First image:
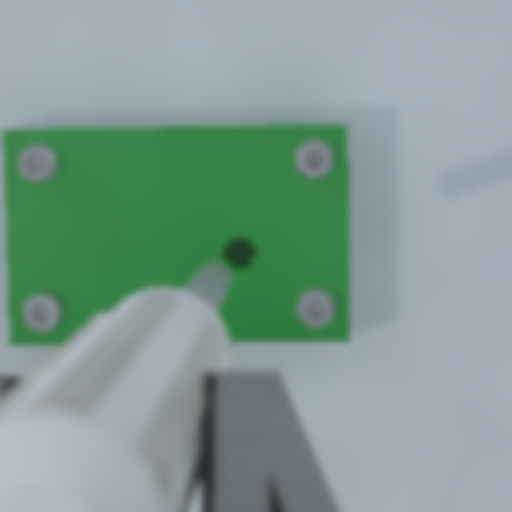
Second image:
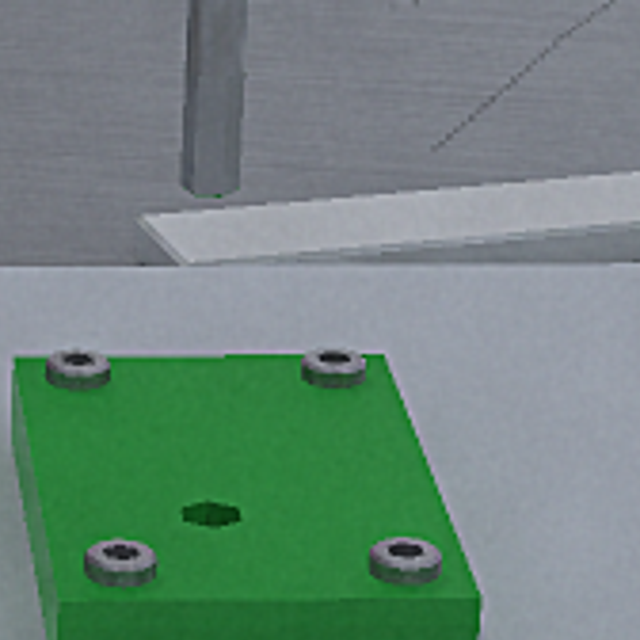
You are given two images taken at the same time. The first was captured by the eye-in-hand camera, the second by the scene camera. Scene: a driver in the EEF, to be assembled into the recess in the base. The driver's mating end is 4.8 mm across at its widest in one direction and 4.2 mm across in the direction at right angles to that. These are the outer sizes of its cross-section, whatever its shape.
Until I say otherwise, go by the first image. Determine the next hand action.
Swing the driver's tail end 3 degrees to the right, pivoting on its tip. Twist it 18 degrees clockwise, as seen from its tail end. Shift the driver 3.3 mm to the right and 1.2 mm toward the top of the picture. Then push it straight in.
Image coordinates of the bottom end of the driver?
[215, 277]
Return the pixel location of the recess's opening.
[239, 253]
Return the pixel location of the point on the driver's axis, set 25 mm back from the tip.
[202, 296]
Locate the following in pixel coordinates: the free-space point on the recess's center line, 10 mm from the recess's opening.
[239, 258]
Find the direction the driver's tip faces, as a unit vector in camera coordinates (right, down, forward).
[0.05, -0.12, 0.99]
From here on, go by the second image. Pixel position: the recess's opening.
[211, 514]
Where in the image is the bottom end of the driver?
[209, 190]
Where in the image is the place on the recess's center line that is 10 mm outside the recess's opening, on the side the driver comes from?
[217, 403]
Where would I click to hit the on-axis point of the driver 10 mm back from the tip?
[215, 69]
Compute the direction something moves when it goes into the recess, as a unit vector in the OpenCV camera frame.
[-0.01, 0.87, 0.48]
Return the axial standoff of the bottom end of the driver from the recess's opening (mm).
27.3
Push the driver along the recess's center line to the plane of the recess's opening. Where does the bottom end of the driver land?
[193, 499]
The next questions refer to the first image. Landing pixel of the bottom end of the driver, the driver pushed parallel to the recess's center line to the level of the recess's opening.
[218, 260]
